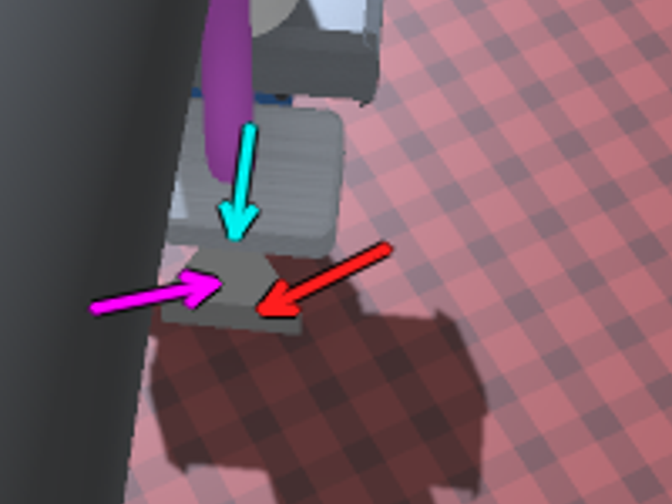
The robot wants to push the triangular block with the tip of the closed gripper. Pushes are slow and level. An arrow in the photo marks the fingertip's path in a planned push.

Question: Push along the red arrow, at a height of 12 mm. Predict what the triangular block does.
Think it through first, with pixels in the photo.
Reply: The push goes from [385, 248] to [264, 309].
In the photo, it goes mostly left.
The center of mass is at [231, 283]. Projected to the push's height, it's at [231, 277].
The push's line passes below the center of mass.
Pushing left, below the center of mass, turns it clockwise.
Answer: It slides, and turns clockwise by about 35° (seen from above).
